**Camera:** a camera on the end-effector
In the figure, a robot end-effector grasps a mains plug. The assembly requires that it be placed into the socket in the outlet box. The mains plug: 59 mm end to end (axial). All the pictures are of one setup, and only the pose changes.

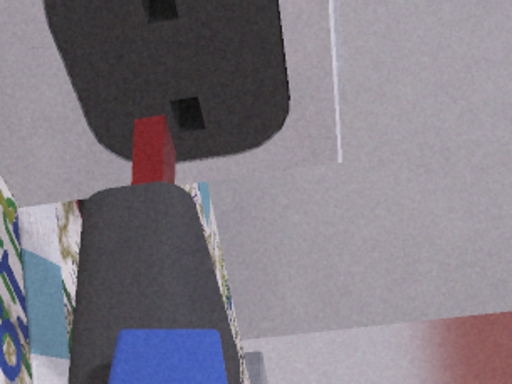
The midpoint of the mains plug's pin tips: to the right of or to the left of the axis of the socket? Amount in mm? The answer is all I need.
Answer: 0.3 mm right
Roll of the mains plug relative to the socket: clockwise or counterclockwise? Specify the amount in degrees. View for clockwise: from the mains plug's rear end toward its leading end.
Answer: 0.0 deg
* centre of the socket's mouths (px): (174, 61)
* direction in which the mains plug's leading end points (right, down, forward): [0.00, -0.87, 0.49]

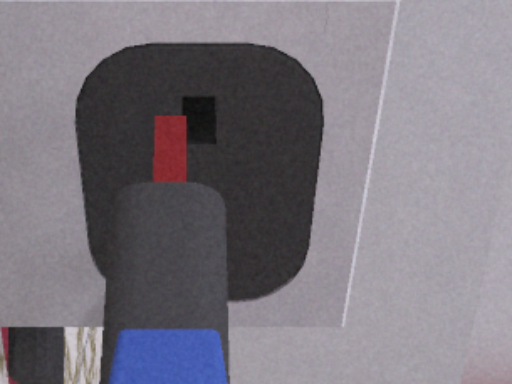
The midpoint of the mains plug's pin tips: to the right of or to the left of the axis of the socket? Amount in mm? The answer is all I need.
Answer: 3.7 mm left
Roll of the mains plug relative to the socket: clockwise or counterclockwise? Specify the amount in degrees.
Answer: 0.0 deg
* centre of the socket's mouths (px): (199, 189)
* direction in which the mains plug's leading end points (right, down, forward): [0.00, -0.87, 0.49]

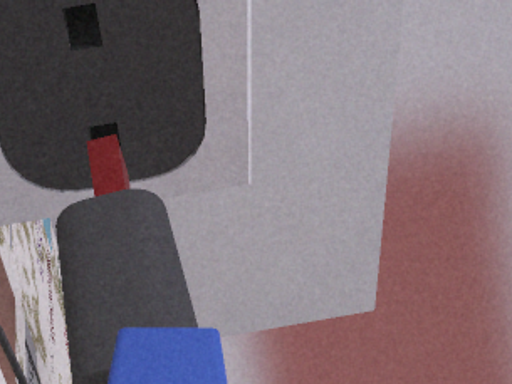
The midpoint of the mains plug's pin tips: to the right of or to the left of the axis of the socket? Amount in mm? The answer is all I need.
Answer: 1.5 mm right
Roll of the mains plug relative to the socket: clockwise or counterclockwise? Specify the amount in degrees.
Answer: 5.6 deg counterclockwise
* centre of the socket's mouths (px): (95, 88)
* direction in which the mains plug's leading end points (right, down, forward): [-0.17, -0.83, 0.54]

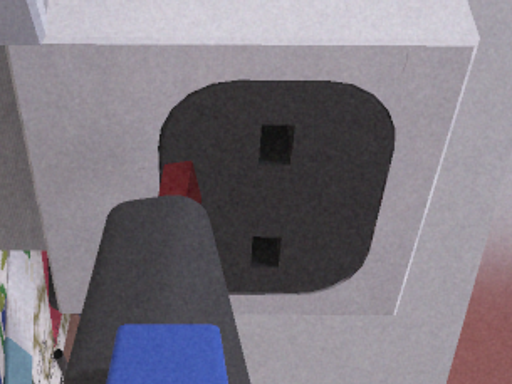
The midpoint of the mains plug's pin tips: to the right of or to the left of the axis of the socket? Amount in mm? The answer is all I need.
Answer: 11.1 mm left
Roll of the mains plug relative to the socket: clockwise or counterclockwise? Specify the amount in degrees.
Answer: 13.0 deg counterclockwise
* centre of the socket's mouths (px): (270, 202)
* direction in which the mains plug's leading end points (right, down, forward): [0.09, -0.75, 0.65]

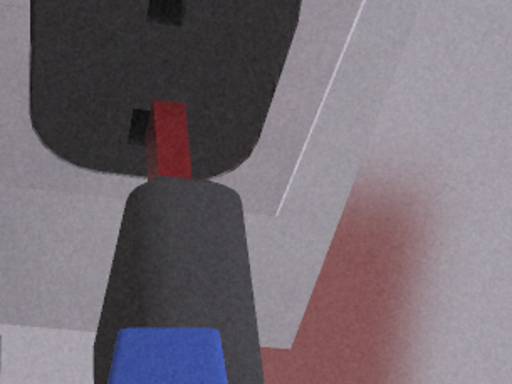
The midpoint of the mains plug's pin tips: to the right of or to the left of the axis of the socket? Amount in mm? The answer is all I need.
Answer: 0.8 mm left
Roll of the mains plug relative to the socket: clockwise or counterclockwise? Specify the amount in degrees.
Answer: 1.8 deg clockwise
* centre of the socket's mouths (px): (156, 69)
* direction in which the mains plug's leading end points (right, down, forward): [-0.08, -0.91, 0.42]

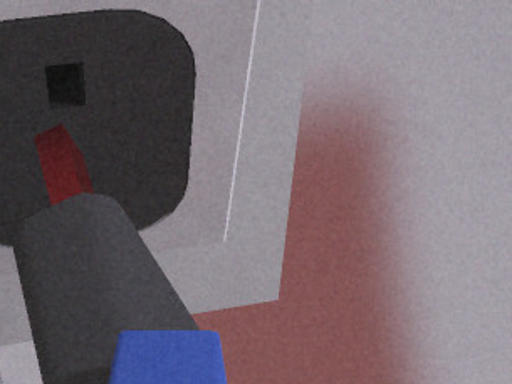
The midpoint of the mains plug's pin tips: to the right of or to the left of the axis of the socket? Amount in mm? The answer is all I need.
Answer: 1.3 mm right
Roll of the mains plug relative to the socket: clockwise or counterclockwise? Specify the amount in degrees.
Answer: 20.7 deg counterclockwise
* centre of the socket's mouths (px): (72, 148)
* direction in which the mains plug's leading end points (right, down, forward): [-0.27, -0.86, 0.44]

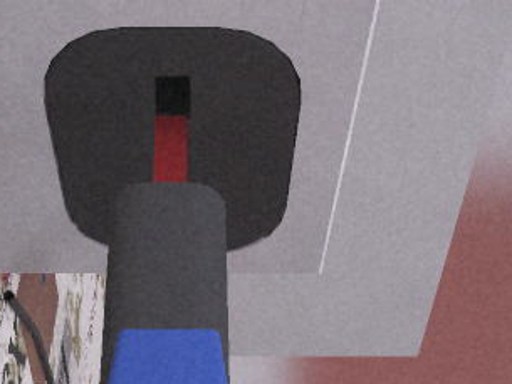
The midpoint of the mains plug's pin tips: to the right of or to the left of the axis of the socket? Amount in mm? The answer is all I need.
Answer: 0.0 mm
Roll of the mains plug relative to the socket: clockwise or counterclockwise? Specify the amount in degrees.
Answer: 0.0 deg
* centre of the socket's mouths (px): (174, 158)
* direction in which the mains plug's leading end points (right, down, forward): [0.00, -0.87, 0.49]
